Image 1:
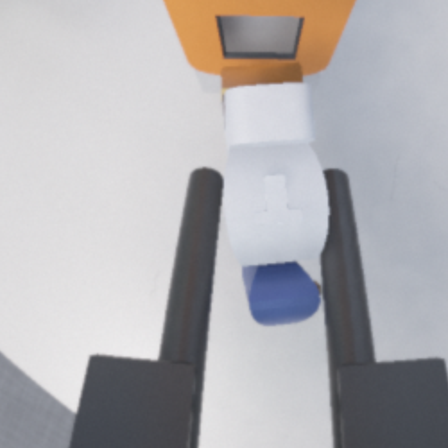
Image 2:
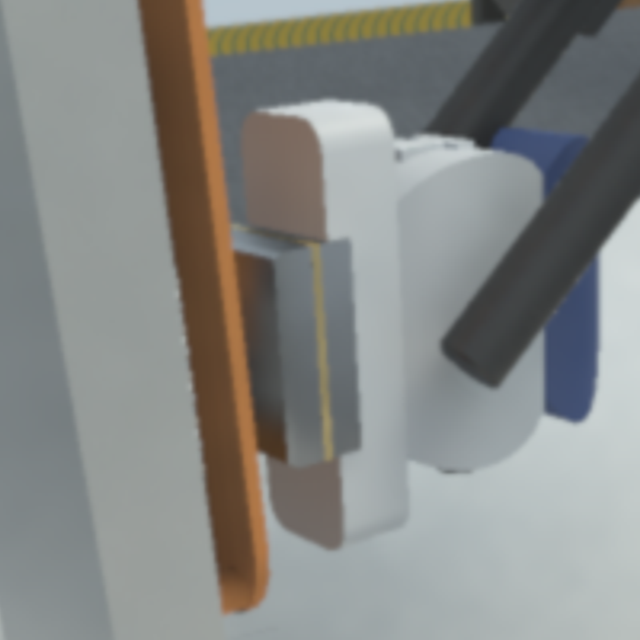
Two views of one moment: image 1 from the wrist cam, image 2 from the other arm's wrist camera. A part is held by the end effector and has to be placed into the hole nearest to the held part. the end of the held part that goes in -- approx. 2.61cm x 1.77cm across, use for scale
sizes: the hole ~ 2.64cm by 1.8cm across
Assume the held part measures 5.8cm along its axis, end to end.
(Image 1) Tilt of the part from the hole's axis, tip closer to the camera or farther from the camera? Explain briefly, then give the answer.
If it were straight, the part would be seen about 72° from end-on
It's seen about 77° from end-on
Its rear end leans 77 - 72 = 5° farther from the camera, so its tip points closer to the camera
So: Closer

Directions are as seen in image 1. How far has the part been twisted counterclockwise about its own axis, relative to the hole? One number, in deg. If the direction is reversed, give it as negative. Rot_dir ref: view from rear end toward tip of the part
-4

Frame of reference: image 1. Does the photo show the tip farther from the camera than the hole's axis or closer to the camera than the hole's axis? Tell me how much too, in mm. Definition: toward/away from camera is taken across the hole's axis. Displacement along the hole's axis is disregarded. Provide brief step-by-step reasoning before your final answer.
Image 1: tip at (256, 77), hole at (259, 39)
Image 2: tip at (241, 351), hole at (170, 355)
Let g be the gap along the axis, d the offset away from image 1's camera, and s the offset to the right in image 1
s ≈ -0.5 mm
In image 1 it looks 9.1 mm out along the axis: 0.93 g + 0.38 d = 9.1
In image 2 it looks 1.9 mm across the axis (down is positive): 0.93 d - 0.37 s = 1.9
Solving: g = 9.0 mm, d = 1.8 mm
So: Farther, 1.8 mm

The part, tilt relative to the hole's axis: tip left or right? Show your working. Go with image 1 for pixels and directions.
Tip at (256, 77)
50 mm back along its center line: (274, 284)
If it were straight, that would be at (253, 288)
The difference has a component of 21.4 px right
At about 4.29 px/mm, that's 21.4 / 4.29 = 5.0 mm
Its rear end leans asin(5.0 / 50) = 6° that way, so its tip points left
So: Left

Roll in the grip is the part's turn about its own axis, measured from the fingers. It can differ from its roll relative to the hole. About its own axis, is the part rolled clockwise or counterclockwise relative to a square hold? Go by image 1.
Clockwise

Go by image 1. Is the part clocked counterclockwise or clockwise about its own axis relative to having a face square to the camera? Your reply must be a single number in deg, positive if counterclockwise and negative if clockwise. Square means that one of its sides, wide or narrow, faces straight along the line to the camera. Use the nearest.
-5

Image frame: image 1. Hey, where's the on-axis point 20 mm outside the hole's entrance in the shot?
(258, 119)

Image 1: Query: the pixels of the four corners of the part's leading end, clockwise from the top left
(222, 66), (298, 62), (284, 85), (222, 90)

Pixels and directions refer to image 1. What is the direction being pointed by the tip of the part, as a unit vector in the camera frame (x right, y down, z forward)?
[-0.09, -0.99, 0.12]

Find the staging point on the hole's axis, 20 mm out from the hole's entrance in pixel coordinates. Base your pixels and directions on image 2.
(315, 312)

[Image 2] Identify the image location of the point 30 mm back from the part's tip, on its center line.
(432, 304)

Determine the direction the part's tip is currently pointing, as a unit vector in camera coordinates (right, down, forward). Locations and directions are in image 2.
[-0.80, 0.27, -0.54]

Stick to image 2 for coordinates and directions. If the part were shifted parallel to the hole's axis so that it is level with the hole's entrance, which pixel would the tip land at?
(174, 371)

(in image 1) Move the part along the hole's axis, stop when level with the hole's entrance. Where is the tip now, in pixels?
(257, 42)
